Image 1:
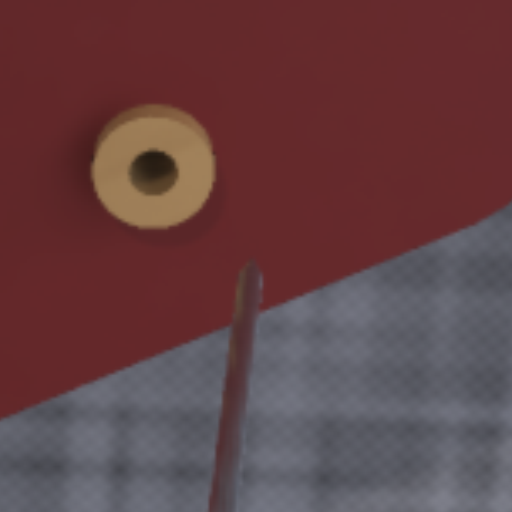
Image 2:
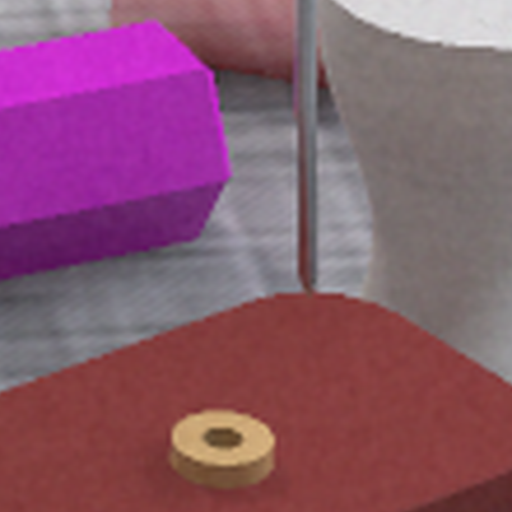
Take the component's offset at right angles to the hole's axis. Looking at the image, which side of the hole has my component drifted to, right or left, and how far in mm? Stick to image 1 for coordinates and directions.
Right, 7.2 mm
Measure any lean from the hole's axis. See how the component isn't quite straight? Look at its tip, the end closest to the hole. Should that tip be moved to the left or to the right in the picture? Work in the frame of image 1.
Left
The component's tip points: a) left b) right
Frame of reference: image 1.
b
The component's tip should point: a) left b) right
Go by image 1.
a
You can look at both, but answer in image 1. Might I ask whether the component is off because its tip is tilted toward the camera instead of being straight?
Yes
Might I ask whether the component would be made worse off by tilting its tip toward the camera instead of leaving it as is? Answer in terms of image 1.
Yes
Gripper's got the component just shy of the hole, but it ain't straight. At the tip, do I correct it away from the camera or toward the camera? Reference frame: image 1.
Away
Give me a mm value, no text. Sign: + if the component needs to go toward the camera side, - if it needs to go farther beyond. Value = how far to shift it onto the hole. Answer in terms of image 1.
0.8
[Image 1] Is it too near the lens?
No
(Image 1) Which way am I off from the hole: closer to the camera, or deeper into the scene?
Deeper into the scene.
